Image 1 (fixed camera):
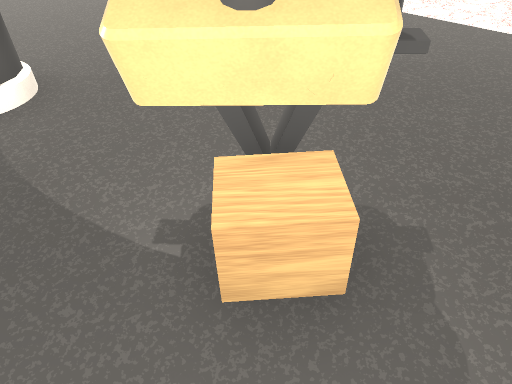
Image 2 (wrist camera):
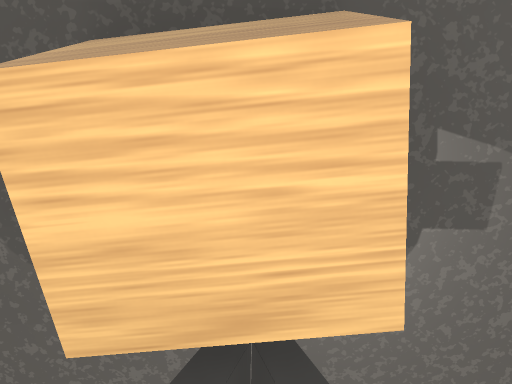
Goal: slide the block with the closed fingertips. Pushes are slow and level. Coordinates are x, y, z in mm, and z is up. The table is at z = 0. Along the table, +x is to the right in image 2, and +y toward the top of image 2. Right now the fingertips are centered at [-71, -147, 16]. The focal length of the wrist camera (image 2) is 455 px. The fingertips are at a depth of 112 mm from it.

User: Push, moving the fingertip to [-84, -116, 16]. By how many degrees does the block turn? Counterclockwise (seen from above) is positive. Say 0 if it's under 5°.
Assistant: -8
